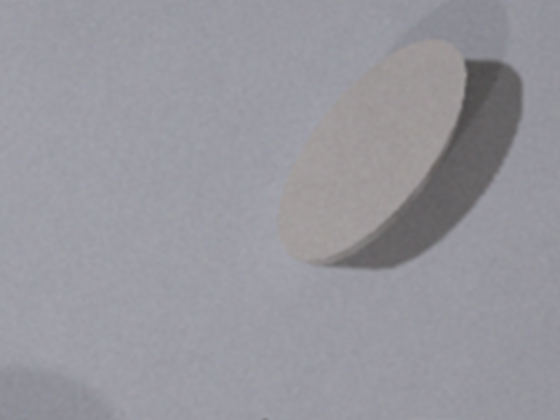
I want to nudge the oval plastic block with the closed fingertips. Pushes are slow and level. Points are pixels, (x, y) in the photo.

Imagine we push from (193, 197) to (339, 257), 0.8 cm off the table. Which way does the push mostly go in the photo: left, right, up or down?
right

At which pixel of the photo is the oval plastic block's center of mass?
(375, 153)

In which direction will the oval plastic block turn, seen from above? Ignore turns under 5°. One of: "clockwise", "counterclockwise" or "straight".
counterclockwise
